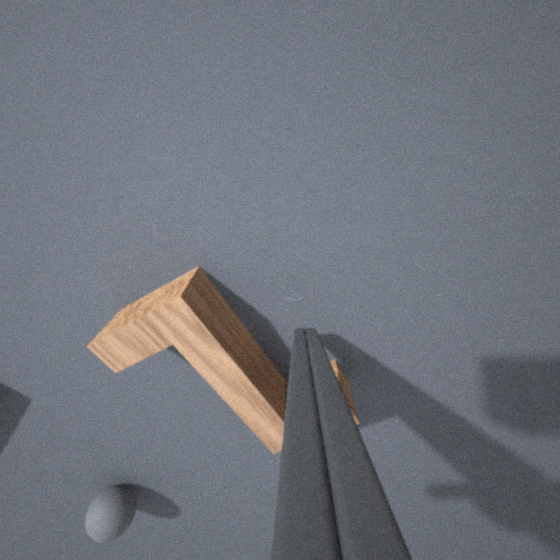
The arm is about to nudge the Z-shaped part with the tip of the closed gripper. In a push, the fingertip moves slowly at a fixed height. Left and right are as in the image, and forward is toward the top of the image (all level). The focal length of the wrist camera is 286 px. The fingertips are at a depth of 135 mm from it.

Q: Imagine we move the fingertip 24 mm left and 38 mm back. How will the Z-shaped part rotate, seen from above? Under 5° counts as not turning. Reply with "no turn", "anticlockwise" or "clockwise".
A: clockwise

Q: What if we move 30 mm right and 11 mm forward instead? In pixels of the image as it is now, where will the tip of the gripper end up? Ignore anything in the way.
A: [370, 310]

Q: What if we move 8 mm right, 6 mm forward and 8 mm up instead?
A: [324, 331]
